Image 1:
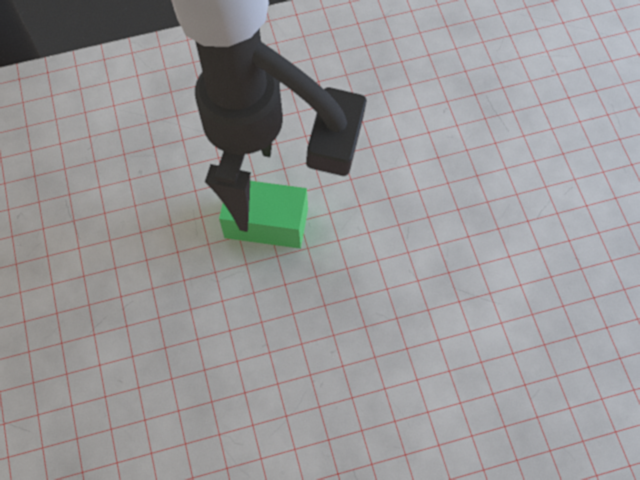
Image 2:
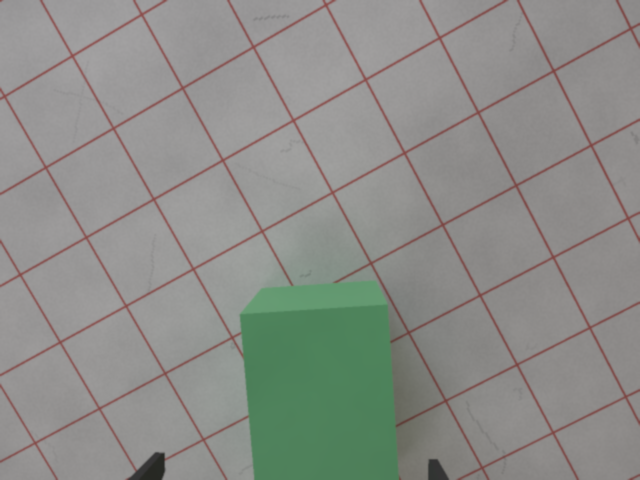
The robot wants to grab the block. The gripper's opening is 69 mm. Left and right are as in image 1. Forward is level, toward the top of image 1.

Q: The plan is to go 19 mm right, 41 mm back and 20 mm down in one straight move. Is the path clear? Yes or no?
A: No
